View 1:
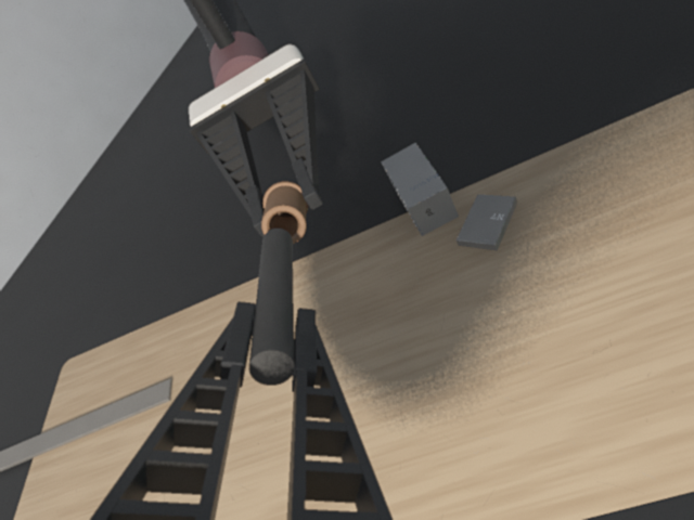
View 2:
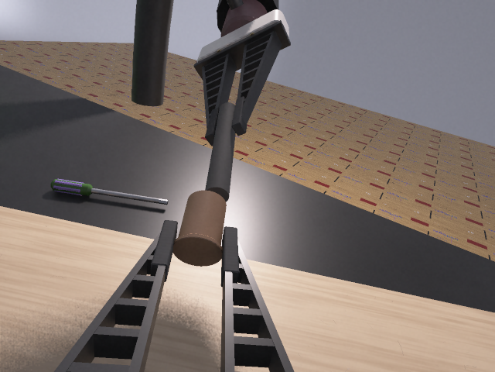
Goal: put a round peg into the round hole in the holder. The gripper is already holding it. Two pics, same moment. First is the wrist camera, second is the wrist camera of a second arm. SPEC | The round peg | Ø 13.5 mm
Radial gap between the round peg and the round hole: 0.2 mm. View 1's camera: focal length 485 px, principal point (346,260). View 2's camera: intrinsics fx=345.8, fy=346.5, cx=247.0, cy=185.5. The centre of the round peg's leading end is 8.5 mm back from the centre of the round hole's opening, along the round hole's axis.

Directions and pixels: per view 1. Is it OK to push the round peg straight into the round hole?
No. Move the round peg 2 mm right and 4 mm closer to the camera. Then guide it straight in.
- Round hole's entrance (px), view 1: (283,226)
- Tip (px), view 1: (277,242)
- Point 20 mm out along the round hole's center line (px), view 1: (281,244)
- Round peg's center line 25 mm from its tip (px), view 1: (276,268)
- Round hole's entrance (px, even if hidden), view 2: (207,203)
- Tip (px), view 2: (216,196)
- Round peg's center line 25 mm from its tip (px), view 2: (220,166)
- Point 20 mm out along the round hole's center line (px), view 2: (212,177)
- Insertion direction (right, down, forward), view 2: [-0.06, 0.70, -0.71]
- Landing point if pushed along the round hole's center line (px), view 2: (214,207)
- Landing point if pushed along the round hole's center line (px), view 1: (278,234)
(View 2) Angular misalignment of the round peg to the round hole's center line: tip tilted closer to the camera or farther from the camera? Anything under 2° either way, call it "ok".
ok
